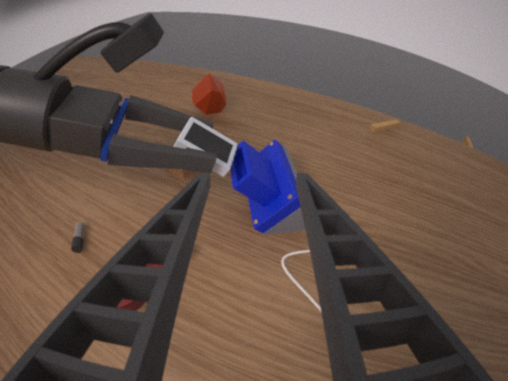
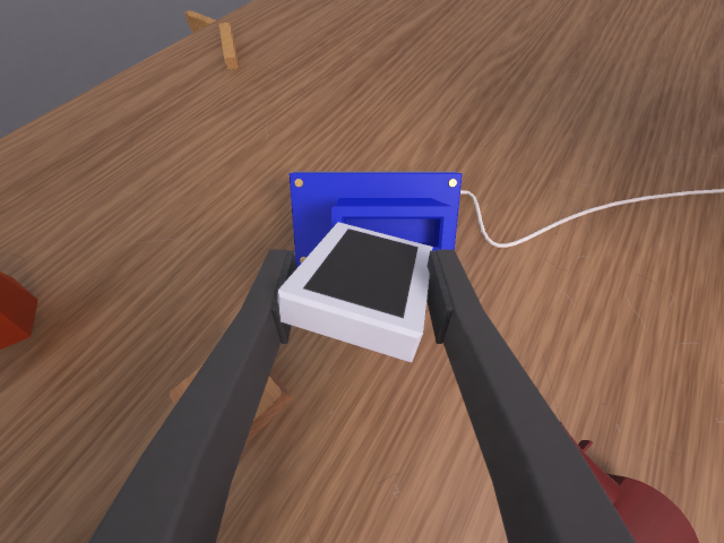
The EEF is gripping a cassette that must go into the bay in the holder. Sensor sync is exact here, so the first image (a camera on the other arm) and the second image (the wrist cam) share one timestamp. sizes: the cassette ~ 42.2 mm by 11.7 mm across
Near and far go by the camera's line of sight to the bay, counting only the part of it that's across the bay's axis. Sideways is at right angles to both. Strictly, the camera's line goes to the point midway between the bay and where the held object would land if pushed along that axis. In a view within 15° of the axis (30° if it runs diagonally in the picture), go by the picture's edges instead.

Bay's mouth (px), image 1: [238, 163]
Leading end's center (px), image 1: [231, 160]
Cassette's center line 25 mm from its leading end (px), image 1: [210, 147]
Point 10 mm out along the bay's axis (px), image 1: [231, 158]
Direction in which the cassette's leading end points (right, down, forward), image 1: [0.82, 0.47, 0.32]
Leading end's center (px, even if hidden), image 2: [382, 244]
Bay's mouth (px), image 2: [392, 233]
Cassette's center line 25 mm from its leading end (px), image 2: [369, 272]
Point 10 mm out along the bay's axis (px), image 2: [394, 238]
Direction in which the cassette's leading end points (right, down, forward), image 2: [0.24, -0.49, 0.84]
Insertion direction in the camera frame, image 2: [0.00, -0.32, 0.95]
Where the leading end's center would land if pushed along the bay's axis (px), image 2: [381, 242]
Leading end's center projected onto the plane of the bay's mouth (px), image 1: [235, 162]
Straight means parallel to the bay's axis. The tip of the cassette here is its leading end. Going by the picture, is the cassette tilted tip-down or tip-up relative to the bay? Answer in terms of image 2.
tip-up
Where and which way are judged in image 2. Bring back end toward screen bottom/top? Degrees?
Toward screen top, 12°
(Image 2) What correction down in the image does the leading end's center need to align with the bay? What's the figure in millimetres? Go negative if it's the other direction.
-4.0
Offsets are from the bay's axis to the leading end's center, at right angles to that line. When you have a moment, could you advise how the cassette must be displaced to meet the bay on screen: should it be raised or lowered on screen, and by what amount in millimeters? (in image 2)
Raised, 4.0 mm
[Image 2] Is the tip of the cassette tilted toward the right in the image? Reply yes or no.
yes
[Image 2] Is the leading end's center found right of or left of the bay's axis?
Left
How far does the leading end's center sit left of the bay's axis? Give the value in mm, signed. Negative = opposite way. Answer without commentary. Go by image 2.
4.8
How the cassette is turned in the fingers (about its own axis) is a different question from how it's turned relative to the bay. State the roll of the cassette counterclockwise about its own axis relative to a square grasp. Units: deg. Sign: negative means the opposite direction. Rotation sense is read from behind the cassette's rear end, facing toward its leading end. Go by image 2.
-10
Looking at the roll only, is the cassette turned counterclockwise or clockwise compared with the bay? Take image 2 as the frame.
Clockwise
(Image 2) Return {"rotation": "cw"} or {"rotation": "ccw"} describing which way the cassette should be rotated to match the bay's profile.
{"rotation": "ccw"}
